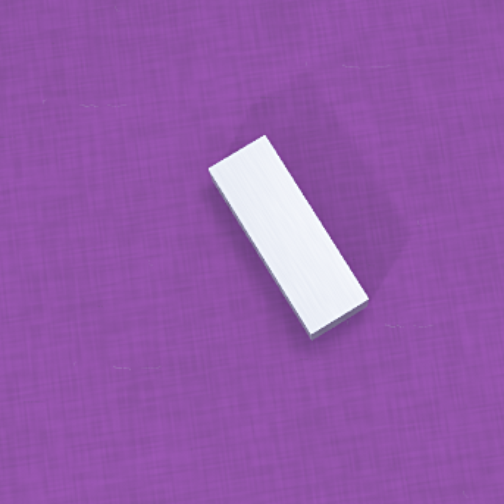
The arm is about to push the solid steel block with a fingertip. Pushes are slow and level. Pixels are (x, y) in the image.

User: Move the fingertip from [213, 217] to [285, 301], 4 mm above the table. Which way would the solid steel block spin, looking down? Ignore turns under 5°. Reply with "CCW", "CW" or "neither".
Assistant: neither
